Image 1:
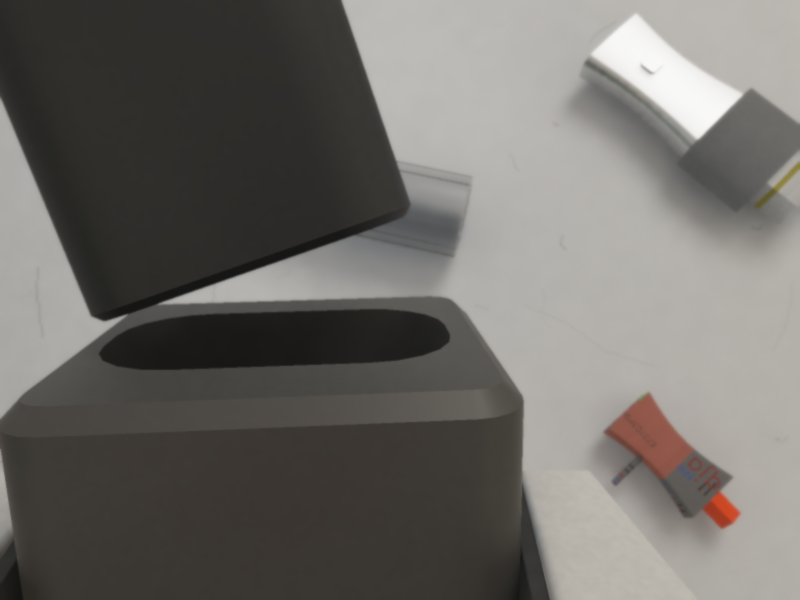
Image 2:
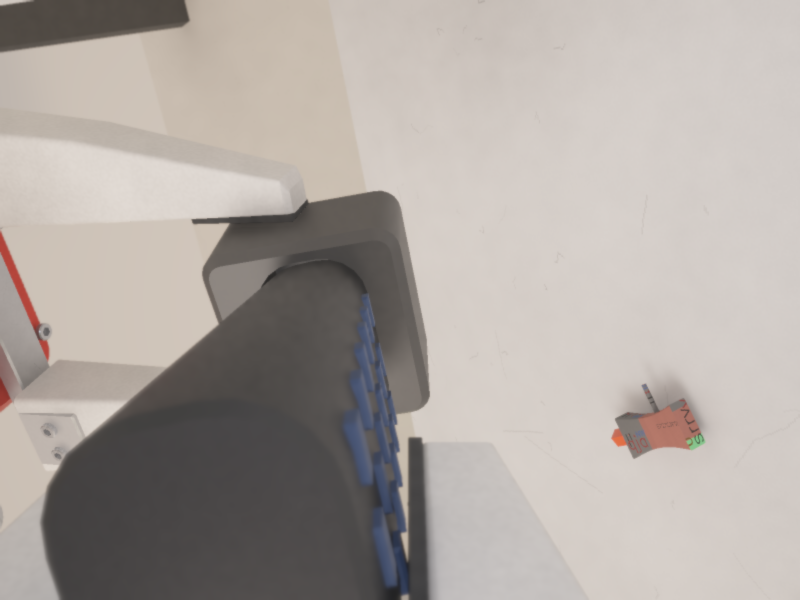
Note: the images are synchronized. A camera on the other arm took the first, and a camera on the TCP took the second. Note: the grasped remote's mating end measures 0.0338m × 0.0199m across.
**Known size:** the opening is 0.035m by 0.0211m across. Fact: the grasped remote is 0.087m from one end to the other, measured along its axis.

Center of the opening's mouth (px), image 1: x=281, y=335
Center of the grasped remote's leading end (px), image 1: x=260, y=265
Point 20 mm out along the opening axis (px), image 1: x=270, y=138
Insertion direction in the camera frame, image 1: [0.02, 0.98, 0.22]
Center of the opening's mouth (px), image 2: x=324, y=340
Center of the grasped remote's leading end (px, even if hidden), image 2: x=326, y=349
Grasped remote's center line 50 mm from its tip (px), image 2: x=295, y=447
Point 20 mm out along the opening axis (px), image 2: x=312, y=399
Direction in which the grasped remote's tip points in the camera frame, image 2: [-0.03, -0.16, 0.99]
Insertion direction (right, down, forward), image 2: [0.01, -0.47, 0.89]
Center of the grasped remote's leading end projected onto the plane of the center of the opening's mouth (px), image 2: x=330, y=330
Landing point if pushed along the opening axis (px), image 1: x=264, y=331
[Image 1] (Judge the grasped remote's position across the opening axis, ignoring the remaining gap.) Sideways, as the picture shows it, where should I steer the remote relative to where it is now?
Further right
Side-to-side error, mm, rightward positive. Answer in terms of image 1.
-2 mm
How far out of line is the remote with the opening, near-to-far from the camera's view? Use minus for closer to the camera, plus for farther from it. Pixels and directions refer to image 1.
+2 mm
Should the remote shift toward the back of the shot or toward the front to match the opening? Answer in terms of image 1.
Toward the front
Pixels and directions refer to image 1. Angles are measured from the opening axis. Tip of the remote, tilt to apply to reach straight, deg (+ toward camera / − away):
-8°
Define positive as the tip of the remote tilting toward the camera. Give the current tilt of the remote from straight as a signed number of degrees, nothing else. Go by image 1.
8
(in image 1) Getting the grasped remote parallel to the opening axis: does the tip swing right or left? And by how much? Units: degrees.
Left, 17°
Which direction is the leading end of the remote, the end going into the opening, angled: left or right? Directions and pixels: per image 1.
right
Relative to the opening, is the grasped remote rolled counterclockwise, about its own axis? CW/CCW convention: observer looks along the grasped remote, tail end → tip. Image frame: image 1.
Yes
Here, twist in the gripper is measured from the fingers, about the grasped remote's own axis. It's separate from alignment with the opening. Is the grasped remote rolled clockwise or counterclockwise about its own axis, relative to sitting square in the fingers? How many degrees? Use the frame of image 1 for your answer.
Counterclockwise, 12°
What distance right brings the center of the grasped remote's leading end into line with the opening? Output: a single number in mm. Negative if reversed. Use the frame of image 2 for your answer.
-1
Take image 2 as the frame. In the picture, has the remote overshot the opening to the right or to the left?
It has overshot to the right.
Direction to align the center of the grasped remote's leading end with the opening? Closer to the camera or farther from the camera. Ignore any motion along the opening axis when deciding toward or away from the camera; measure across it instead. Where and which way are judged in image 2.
Farther
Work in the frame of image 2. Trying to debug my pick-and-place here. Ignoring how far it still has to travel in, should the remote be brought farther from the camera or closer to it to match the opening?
Farther
